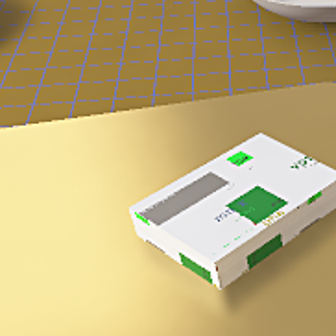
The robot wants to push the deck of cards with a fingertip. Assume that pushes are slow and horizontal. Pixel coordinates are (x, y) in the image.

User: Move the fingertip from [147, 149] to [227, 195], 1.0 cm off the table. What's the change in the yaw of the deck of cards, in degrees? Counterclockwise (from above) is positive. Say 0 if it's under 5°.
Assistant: 0
